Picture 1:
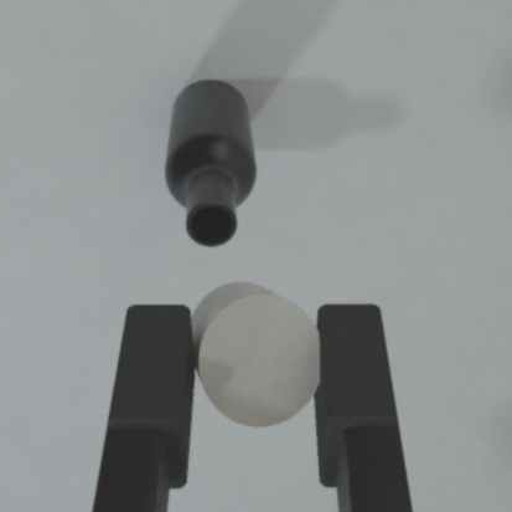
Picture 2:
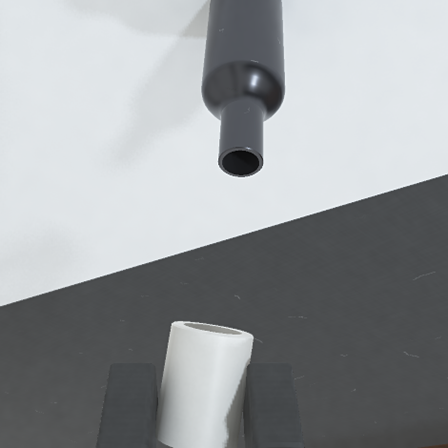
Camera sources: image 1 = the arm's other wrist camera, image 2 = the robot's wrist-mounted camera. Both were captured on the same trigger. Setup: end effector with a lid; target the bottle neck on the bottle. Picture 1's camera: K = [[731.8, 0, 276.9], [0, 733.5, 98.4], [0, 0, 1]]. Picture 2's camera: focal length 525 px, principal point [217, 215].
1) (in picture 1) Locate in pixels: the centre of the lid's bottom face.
[239, 335]
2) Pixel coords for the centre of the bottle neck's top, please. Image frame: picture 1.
[211, 225]
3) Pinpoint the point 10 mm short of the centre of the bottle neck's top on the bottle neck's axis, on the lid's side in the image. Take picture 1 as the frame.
[211, 250]
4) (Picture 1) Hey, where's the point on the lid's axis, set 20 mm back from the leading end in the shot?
[261, 358]
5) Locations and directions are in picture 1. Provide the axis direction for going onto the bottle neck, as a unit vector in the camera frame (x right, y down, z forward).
[-0.09, -0.34, 0.94]
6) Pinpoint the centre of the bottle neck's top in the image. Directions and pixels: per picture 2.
[240, 163]
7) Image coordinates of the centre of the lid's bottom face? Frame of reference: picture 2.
[212, 328]
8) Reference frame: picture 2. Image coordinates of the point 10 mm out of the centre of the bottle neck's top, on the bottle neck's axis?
[239, 196]
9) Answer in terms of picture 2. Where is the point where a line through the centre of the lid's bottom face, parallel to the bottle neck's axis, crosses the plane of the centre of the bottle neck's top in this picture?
[222, 171]
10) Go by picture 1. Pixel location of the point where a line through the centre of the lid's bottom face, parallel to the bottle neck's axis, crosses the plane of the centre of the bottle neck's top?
[231, 209]
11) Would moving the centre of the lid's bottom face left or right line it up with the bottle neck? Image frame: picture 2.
Right
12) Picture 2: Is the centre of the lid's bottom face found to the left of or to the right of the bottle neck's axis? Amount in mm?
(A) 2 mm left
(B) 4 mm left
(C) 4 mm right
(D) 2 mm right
B
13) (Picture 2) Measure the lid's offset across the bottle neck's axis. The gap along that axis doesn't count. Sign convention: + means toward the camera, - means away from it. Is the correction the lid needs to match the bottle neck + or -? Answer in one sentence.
The correction is +.
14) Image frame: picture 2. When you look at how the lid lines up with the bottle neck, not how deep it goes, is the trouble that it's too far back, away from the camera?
Yes
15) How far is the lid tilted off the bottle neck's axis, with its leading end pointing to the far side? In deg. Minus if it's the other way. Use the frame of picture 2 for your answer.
-29
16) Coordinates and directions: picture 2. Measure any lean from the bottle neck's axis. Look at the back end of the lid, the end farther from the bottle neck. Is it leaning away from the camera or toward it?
Away
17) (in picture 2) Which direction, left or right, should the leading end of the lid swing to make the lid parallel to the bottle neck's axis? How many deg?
Left, 6°
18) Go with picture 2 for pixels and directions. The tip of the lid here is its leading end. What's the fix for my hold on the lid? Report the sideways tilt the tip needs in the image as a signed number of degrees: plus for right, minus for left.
-6°
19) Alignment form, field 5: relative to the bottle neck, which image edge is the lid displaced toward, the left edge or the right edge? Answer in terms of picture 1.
Right edge
